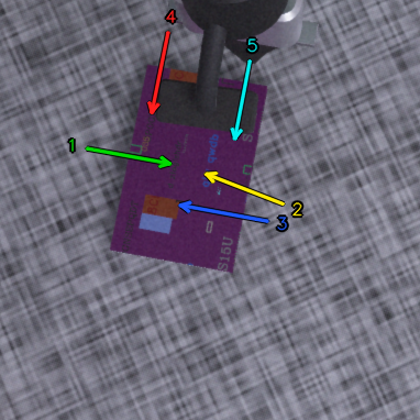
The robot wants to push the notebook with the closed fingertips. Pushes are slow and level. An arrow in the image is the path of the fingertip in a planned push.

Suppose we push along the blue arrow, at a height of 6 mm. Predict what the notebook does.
It slides, and turns clockwise by about 25° (seen from above).

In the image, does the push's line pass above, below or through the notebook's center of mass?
Below it

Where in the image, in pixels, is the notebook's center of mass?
(190, 168)

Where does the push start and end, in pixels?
From (267, 221) to (180, 205)
